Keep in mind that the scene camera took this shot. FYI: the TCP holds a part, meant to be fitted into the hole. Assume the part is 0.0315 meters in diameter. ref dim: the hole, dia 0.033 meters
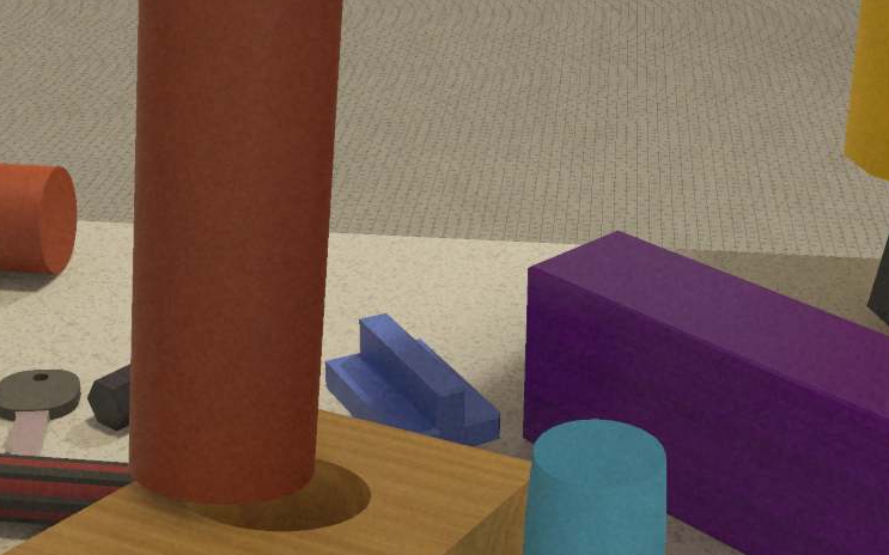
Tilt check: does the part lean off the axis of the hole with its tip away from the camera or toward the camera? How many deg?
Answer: 0°
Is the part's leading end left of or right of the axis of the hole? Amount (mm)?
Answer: left, 9.2 mm
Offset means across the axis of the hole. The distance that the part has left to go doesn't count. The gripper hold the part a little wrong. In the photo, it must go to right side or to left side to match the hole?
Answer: Right side
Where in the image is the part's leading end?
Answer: (222, 466)
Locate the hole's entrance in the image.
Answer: (275, 490)
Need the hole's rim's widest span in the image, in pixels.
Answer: 193 px
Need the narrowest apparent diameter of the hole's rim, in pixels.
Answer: 78 px
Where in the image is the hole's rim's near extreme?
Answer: (274, 531)
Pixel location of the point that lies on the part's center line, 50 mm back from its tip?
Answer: (234, 180)
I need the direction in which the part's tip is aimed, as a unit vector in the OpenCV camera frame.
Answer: [-0.09, 0.95, 0.31]
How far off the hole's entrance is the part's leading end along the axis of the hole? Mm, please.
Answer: 3.7 mm
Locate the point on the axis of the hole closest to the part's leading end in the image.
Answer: (276, 470)
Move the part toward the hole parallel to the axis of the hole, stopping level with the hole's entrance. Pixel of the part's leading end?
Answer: (221, 486)
